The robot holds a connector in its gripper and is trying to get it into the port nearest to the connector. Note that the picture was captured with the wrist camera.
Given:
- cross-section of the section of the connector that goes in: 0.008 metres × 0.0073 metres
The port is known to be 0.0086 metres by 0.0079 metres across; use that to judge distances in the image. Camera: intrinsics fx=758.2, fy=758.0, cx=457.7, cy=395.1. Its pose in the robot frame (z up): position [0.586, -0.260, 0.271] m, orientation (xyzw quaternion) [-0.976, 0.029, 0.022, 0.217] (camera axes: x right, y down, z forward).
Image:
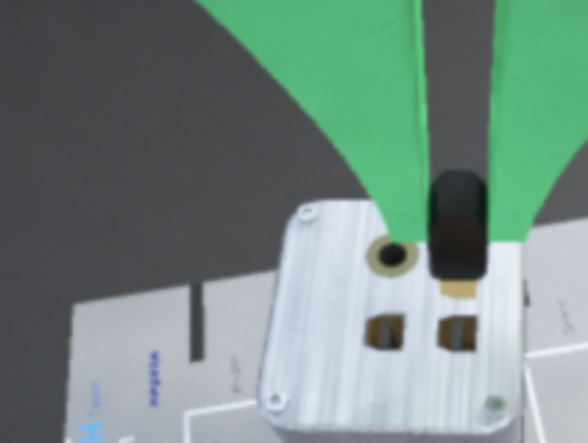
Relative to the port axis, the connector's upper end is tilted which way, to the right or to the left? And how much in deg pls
right, 3°
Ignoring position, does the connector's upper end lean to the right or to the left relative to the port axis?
right
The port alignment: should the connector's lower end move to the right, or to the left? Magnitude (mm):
left, 1.4 mm
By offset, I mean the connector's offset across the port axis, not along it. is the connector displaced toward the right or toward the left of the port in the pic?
toward the right
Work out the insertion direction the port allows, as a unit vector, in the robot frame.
[0.00, 0.00, -1.00]
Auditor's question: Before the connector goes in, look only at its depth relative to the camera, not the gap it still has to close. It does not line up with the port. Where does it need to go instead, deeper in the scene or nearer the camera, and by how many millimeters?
Nearer the camera, 3.1 mm
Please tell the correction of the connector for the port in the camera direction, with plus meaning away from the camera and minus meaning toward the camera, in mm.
-3.1 mm
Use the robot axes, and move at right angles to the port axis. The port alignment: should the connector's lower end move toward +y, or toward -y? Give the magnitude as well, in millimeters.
-y, 3.2 mm
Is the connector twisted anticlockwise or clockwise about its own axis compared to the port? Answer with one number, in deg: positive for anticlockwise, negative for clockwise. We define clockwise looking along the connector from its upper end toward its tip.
+3
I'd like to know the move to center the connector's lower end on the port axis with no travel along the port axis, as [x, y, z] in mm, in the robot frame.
[-1.3, -3.2, 0.0]
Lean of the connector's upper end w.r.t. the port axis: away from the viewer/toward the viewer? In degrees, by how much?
toward, 4°
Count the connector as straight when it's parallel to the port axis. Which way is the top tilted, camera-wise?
Toward the camera.
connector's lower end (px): (458, 282)
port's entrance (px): (456, 333)
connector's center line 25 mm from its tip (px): (458, 208)
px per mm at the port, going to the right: 4.6
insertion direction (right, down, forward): [0.06, 0.42, 0.91]
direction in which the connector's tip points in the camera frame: [0.00, 0.36, 0.93]
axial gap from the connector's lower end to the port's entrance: 14.8 mm
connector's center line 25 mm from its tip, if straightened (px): (450, 200)
